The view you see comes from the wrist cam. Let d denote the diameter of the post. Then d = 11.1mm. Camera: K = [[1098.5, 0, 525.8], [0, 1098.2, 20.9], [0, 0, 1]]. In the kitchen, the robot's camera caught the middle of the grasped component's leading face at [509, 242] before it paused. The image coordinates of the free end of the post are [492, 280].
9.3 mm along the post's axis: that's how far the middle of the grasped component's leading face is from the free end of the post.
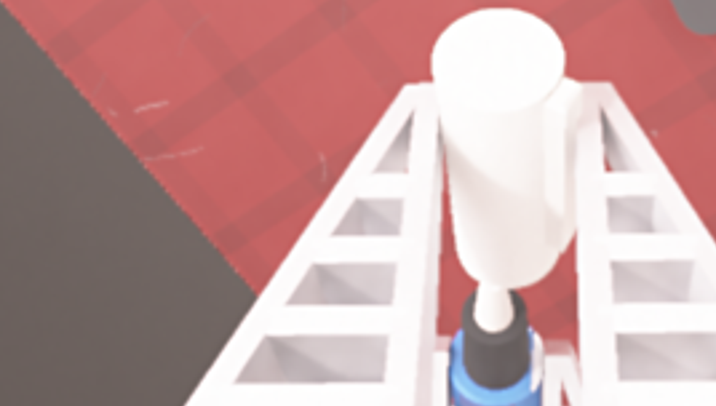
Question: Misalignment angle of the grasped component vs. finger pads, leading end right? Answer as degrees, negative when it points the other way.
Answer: 0
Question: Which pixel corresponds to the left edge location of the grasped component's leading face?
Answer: [458, 244]
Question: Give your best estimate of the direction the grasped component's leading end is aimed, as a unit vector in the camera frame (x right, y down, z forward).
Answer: [0.02, 0.65, 0.76]
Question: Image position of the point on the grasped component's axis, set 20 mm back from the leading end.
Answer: [504, 162]
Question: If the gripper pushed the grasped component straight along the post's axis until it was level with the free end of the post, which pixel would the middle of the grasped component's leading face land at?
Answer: [510, 276]
